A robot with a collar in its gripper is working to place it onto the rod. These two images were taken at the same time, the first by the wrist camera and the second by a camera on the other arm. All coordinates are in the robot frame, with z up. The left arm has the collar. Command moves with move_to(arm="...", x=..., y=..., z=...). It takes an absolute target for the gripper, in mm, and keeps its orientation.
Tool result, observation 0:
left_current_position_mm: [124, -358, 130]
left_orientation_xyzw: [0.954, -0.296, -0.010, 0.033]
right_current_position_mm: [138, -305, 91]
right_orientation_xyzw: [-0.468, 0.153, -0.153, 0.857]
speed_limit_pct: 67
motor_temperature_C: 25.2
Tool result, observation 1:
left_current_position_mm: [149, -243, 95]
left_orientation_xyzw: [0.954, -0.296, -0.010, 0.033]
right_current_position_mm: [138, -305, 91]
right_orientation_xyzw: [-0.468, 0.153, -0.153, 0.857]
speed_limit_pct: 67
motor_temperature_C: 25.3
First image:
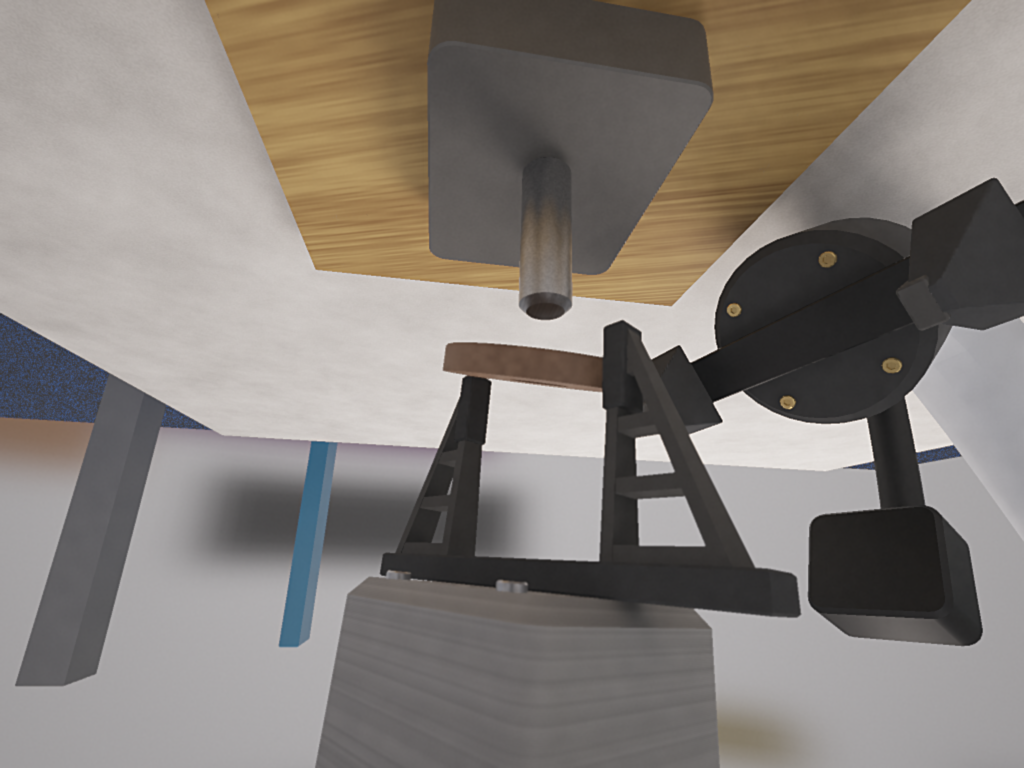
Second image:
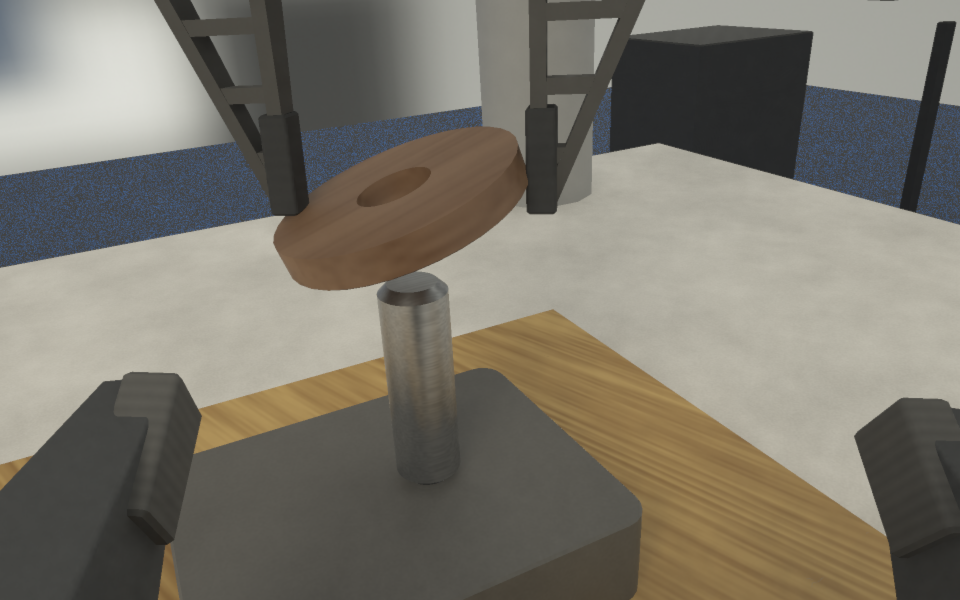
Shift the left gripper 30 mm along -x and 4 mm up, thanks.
move_to(arm="left", x=119, y=-243, z=99)
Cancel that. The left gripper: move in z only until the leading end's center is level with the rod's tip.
move_to(arm="left", x=149, y=-243, z=82)
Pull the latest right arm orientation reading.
[-0.468, 0.153, -0.153, 0.857]
